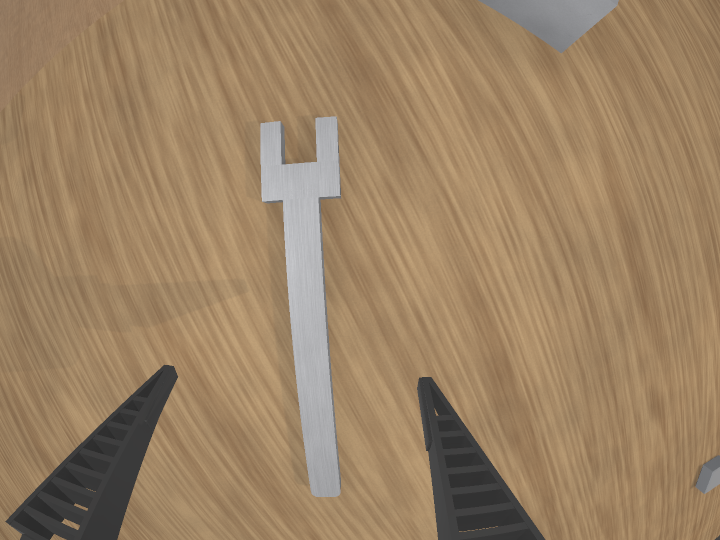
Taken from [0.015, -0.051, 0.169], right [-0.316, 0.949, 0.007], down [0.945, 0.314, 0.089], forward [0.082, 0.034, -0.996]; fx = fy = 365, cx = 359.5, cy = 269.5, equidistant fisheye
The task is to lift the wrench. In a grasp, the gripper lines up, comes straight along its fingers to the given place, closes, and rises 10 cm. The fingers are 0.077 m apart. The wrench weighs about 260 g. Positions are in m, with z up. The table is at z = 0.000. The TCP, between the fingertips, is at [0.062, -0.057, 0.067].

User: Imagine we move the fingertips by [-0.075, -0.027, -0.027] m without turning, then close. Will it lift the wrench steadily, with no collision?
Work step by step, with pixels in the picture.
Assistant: Open fingertips: [199, 142] and [403, 138]
Their height above the table: 0.040 m
Way in: clear.
Between the pads: nothing. They close 0.033 m short of it.
Answer: No

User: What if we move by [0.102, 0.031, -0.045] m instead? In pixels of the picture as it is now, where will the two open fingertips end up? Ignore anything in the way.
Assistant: [243, 519] and [386, 527]

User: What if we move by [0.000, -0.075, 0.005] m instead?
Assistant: [21, 294] and [177, 306]

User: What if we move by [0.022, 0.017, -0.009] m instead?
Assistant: [220, 430] and [435, 438]

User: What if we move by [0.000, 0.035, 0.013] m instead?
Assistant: [264, 430] and [529, 425]

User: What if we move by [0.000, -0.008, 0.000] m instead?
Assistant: [155, 361] and [391, 375]

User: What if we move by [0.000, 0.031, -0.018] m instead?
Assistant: [275, 383] and [485, 383]
